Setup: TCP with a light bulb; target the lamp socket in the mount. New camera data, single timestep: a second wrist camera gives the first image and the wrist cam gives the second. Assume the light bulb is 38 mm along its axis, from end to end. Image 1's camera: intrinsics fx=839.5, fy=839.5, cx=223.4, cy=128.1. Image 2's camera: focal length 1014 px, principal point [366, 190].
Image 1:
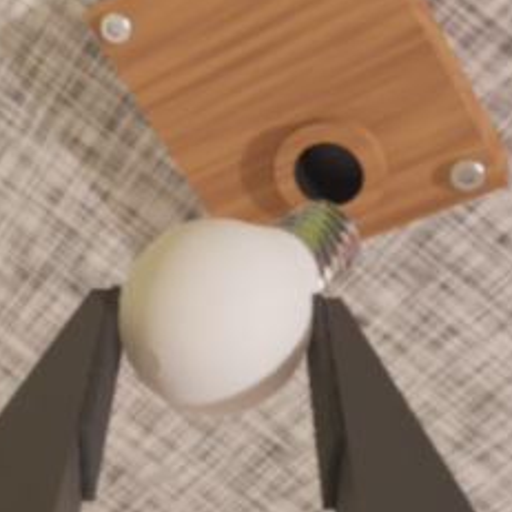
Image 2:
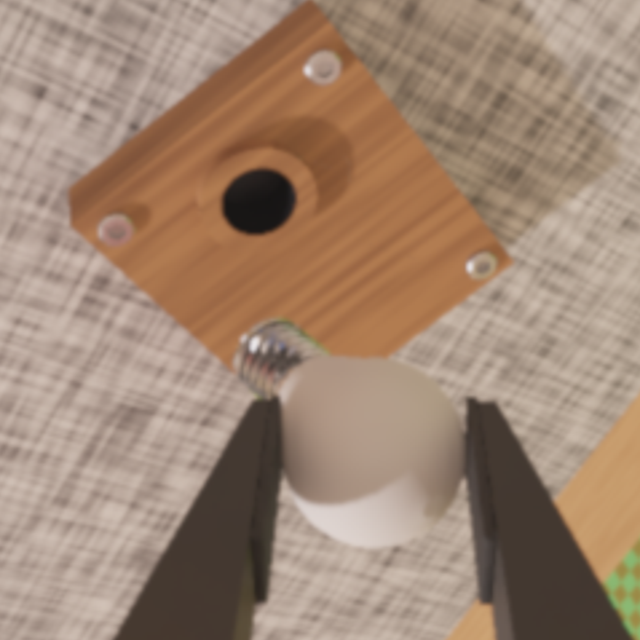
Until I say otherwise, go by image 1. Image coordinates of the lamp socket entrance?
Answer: [328, 175]
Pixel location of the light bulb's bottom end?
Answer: [328, 236]
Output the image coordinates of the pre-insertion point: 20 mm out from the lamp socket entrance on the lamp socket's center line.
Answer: [306, 226]
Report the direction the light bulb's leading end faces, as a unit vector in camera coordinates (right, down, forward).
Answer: [0.63, -0.28, 0.73]
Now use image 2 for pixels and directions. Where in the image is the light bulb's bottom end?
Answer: [265, 349]
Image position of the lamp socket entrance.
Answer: [259, 202]
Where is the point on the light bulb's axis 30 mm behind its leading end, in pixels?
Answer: [391, 466]
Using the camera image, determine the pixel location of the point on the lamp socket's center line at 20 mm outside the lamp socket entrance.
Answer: [281, 261]
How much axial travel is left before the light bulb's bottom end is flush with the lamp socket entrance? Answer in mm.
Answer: 33.2 mm
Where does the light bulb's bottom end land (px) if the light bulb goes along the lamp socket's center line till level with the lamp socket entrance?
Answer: [230, 239]
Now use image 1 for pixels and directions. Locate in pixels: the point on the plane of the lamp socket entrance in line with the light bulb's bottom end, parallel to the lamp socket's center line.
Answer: [360, 147]
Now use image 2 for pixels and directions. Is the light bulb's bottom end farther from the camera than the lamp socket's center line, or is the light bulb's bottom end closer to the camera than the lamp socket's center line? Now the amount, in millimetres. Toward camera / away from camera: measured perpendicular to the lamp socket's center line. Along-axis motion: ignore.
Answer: farther, 5.3 mm
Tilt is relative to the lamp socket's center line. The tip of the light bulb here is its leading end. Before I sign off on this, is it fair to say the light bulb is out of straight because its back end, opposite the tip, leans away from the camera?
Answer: Yes
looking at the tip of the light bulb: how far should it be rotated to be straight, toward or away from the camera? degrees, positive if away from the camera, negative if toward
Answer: +6°
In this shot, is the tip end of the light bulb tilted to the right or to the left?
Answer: It's tilted to the left.
